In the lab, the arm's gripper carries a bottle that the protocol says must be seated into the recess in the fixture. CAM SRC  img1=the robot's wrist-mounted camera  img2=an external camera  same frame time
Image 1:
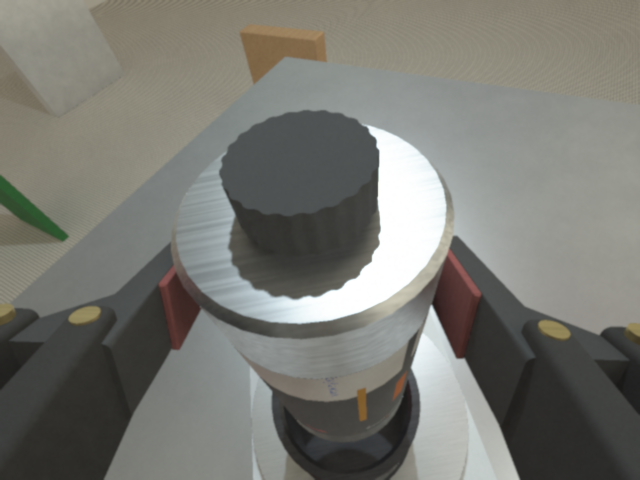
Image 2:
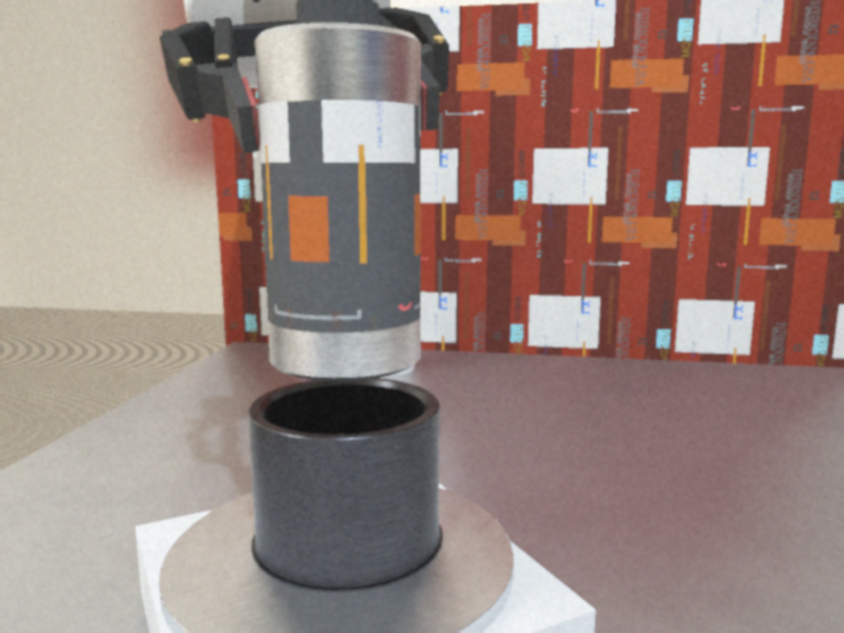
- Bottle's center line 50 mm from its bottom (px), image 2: (343, 241)
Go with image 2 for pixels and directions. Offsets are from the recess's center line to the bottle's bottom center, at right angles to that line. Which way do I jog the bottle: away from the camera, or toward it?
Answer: away
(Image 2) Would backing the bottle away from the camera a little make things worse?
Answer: No
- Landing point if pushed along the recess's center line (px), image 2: (347, 407)
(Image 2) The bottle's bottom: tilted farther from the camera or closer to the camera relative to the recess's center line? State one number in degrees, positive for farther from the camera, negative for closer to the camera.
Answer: 0
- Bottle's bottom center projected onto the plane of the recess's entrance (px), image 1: (344, 383)
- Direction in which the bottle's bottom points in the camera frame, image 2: [0.00, 0.98, 0.20]
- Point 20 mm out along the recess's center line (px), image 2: (344, 359)
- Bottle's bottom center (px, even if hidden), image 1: (341, 372)
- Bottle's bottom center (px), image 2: (346, 360)
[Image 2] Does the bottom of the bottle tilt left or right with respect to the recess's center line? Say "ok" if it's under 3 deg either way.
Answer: ok
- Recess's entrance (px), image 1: (344, 393)
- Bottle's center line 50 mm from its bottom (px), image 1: (334, 334)
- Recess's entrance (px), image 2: (345, 403)
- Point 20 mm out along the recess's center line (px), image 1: (341, 384)
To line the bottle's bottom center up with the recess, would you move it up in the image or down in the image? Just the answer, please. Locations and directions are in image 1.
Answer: Down
